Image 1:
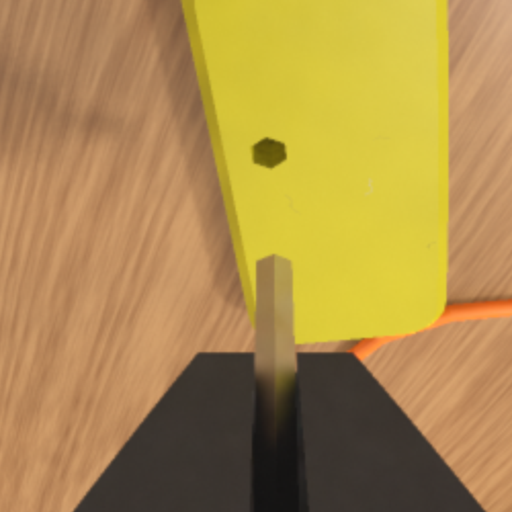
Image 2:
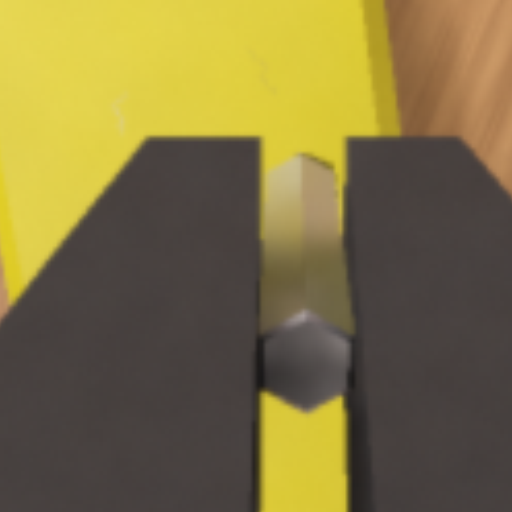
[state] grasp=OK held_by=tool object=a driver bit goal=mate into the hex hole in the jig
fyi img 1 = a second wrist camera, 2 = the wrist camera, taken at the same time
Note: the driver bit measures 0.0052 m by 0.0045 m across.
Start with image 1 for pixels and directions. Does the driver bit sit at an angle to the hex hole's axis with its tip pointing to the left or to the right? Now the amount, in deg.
0 degrees
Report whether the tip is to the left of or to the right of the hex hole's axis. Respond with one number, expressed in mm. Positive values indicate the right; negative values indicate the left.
0.6
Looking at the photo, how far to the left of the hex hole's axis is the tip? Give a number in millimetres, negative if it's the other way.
-0.6
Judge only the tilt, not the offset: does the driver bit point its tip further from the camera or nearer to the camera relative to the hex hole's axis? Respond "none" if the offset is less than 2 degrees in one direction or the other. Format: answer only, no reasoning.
Nearer
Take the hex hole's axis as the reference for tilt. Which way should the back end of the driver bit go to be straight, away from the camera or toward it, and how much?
Toward the camera, 3 degrees.
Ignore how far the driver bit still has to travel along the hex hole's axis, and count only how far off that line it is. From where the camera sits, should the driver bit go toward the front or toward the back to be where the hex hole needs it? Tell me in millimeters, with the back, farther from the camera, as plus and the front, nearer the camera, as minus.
-4.7 mm
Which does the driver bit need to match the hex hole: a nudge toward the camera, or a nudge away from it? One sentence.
It needs a nudge toward the camera.
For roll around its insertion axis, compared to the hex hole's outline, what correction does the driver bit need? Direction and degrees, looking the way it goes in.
Counterclockwise 8°
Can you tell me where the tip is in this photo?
(273, 266)
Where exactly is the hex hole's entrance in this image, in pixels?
(268, 153)
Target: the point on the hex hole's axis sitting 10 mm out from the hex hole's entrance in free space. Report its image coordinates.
(268, 197)
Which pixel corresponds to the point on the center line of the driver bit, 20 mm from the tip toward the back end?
(275, 395)
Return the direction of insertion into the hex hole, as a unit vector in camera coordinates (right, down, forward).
[0.00, -0.73, 0.68]
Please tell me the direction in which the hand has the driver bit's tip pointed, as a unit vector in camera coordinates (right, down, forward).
[0.00, -0.76, 0.64]
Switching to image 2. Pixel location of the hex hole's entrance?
(306, 184)
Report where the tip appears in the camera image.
(300, 190)
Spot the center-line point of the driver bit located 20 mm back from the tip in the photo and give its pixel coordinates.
(303, 269)
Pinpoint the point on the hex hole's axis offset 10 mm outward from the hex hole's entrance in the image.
(307, 221)
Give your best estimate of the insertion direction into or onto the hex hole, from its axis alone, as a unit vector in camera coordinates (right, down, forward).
[0.00, -0.21, 0.98]
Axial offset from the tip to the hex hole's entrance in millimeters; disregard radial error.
18.2 mm
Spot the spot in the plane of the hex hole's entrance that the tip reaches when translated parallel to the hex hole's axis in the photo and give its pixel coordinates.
(298, 127)
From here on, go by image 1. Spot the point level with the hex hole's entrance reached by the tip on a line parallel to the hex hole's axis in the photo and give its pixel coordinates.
(273, 179)
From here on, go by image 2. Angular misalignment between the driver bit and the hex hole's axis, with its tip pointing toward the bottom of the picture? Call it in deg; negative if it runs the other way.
3
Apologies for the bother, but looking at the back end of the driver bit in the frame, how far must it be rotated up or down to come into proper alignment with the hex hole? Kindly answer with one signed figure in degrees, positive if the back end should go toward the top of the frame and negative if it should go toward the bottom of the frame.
-3°
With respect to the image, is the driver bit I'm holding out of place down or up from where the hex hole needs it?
up
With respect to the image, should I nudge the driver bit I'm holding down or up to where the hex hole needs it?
down
